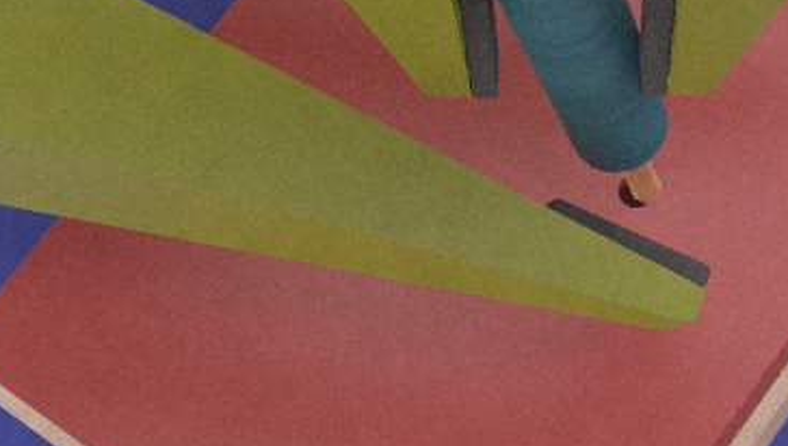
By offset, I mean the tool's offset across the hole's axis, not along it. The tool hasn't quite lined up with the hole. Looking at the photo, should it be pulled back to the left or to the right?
It should be pulled back to the left.
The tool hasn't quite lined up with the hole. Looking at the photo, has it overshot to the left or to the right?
It has overshot to the right.
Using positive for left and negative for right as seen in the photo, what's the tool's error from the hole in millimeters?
-2 mm
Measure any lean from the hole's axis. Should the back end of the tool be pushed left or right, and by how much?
Right, 9°
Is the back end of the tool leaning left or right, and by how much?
Left, 9°
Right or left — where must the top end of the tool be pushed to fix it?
It must be pushed to the right.
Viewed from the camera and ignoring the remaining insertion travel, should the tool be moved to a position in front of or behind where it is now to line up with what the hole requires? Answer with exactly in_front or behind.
behind
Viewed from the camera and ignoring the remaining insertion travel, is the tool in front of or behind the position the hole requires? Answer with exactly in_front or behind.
in_front
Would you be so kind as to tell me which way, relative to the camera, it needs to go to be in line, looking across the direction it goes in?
Away from the camera
